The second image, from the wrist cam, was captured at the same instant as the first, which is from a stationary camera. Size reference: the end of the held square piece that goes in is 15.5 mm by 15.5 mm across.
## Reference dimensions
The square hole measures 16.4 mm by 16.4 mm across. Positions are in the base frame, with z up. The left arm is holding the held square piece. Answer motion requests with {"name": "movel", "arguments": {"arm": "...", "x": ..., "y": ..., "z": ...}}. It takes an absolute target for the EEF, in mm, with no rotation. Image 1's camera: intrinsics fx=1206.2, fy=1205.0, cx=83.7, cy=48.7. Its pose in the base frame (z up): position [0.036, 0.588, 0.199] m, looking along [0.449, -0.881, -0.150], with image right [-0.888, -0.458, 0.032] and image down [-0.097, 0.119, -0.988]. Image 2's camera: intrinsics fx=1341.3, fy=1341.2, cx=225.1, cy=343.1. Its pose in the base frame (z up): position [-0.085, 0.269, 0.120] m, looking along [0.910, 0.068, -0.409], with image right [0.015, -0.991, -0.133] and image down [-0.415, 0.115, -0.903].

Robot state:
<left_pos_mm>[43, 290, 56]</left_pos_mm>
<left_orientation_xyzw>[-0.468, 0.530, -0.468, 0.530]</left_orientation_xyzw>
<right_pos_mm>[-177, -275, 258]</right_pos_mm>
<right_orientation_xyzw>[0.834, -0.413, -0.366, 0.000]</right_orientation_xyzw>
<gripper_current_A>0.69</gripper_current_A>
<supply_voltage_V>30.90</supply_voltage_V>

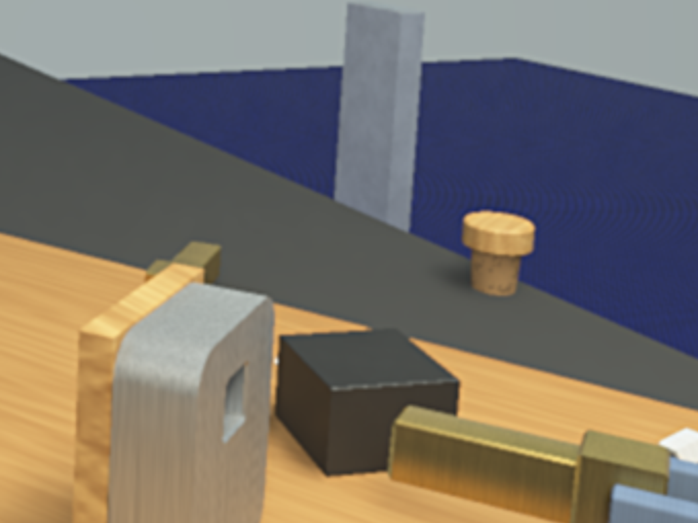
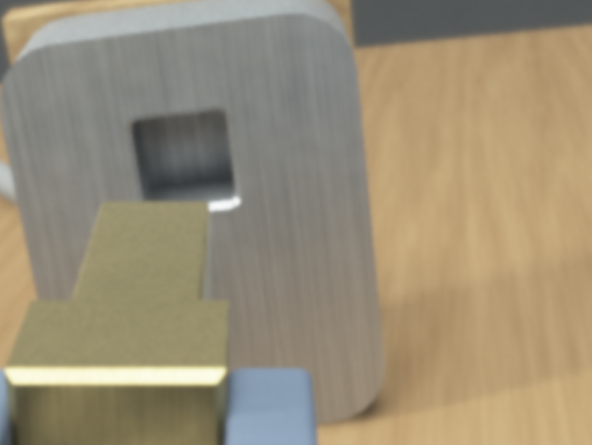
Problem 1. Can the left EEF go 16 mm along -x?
{"name": "movel", "arguments": {"arm": "left", "x": 27, "y": 290, "z": 56}}

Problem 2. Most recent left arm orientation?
[-0.468, 0.530, -0.468, 0.530]
